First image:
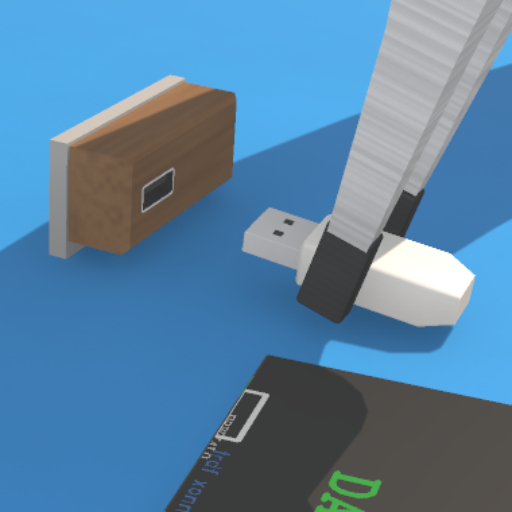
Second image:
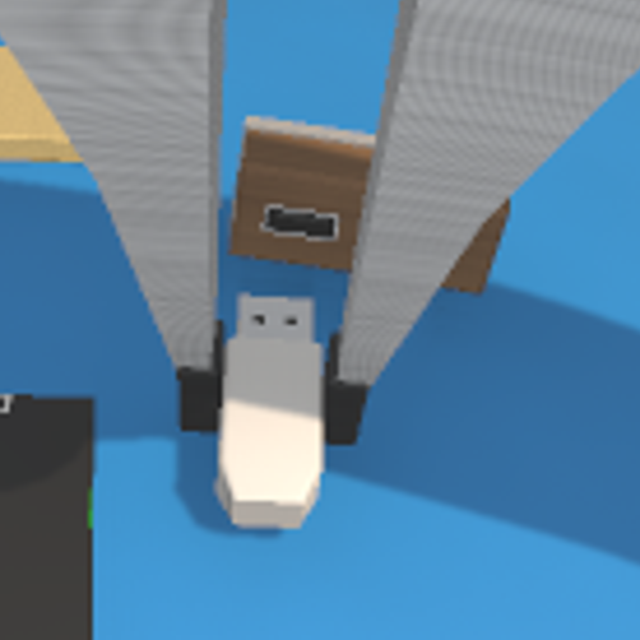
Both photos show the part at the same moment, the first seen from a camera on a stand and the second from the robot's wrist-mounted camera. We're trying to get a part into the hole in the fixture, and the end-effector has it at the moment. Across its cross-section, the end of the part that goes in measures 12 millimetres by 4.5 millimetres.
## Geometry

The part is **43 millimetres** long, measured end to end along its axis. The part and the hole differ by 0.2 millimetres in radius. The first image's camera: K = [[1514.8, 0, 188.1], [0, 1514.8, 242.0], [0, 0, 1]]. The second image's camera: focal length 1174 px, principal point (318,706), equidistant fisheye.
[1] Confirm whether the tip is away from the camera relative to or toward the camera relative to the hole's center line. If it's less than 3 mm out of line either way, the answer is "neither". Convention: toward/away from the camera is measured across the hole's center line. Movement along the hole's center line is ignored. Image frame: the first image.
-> neither
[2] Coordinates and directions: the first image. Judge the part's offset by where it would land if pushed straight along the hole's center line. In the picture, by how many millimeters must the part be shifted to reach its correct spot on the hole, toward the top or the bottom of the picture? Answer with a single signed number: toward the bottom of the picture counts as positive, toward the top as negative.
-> -2.8 mm
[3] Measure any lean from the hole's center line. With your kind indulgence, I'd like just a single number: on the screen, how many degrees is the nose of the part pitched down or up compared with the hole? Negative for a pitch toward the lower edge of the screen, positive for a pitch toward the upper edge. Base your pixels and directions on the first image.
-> +5°
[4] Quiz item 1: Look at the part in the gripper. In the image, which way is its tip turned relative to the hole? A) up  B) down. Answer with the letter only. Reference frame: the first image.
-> A
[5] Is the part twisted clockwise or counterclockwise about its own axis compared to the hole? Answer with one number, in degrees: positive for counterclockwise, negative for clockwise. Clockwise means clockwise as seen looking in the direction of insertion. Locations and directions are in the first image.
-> 4
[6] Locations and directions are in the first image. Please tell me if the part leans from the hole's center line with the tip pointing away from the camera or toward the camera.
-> Toward
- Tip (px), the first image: (255,228)
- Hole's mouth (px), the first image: (158,189)
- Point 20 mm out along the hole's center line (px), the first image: (247,211)
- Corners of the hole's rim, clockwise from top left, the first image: (143,188), (173,169), (172,191), (142,211)
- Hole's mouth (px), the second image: (300,223)
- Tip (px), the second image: (275,305)
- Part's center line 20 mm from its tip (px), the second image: (271,395)
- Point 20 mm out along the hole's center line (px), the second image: (295,288)
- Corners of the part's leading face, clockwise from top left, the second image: (239,293), (312,298), (310,317), (238,312)
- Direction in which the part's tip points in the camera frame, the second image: [0.01, -0.90, 0.44]
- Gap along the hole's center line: 23.2 mm
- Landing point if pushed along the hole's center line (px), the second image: (283,228)
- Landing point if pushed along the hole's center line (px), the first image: (150,202)
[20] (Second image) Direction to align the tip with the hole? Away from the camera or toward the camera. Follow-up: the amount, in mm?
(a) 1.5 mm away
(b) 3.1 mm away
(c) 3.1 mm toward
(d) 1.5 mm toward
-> d
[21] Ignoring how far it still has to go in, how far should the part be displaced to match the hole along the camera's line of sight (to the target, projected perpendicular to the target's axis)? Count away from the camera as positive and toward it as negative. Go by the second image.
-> -1.5 mm
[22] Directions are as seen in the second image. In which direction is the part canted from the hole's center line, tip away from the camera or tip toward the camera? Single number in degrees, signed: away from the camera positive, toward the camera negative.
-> -7
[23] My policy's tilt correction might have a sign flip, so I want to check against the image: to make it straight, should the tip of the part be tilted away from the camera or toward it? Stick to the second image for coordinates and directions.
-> The tip should be tilted away from the camera.
